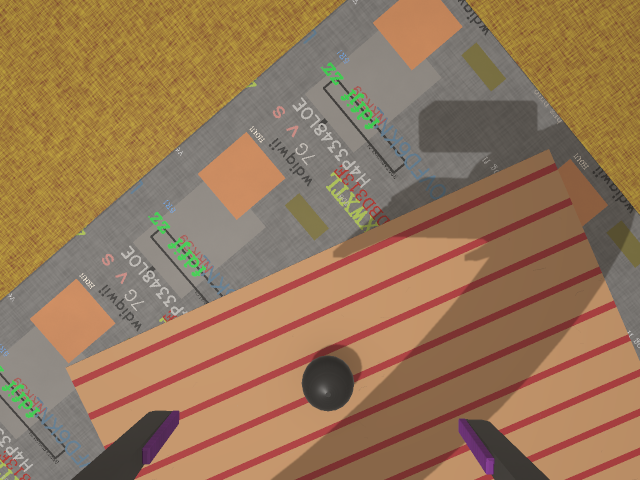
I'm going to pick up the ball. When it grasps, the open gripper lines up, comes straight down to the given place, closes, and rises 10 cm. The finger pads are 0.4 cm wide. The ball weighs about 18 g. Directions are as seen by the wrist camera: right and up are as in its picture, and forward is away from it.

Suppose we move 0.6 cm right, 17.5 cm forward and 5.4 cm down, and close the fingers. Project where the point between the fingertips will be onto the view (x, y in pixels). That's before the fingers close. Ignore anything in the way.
(327, 379)

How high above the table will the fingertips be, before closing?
0.6 cm

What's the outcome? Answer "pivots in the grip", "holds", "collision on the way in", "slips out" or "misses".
holds

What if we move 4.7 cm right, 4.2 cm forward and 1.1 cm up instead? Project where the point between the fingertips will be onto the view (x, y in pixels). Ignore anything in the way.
(430, 345)

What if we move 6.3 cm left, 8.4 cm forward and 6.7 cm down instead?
(199, 470)

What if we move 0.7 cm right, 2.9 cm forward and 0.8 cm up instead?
(335, 363)
